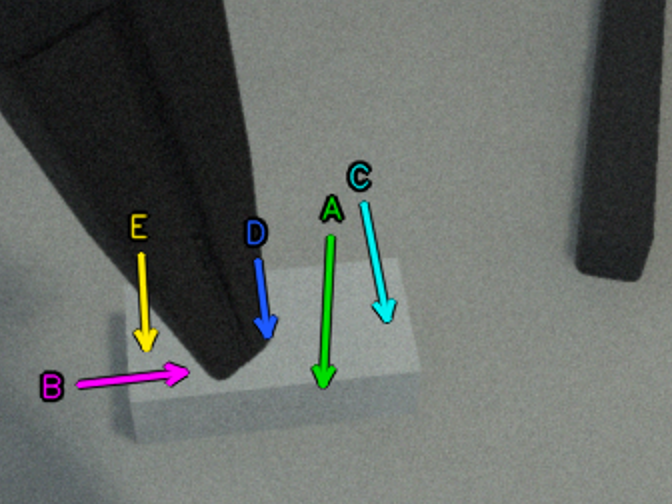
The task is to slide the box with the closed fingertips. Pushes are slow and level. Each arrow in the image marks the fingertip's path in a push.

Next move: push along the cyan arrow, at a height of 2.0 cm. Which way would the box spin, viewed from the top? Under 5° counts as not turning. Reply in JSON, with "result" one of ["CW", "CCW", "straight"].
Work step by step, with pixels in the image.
The push goes from [364, 204] to [387, 319].
In the image, it goes mostly down.
The center of mass is at [270, 349]. Projected to the push's height, it's at [269, 337].
The push's line passes right of the center of mass.
Pushing down, right of the center of mass, turns it clockwise.
Answer: {"result": "CW"}
